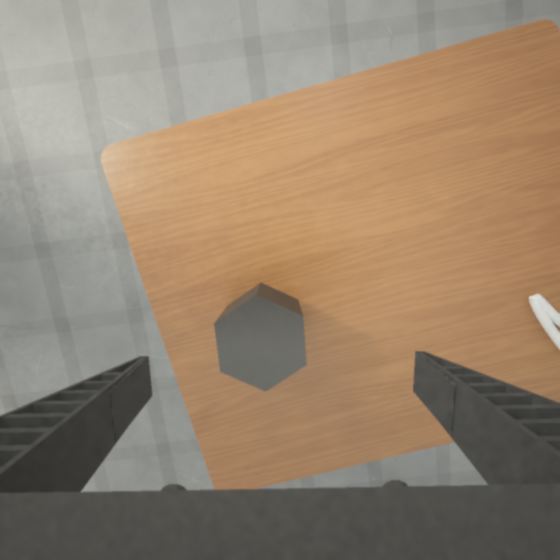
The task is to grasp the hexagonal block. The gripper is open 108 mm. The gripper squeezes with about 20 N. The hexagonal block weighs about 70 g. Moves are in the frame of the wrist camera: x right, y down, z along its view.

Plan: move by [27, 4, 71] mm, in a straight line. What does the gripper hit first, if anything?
The hexagonal block

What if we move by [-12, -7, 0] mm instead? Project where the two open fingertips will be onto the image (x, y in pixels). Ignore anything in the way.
[121, 358] and [383, 354]

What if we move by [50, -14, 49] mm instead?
[275, 323] and [460, 320]

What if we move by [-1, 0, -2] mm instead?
[146, 378] and [414, 373]
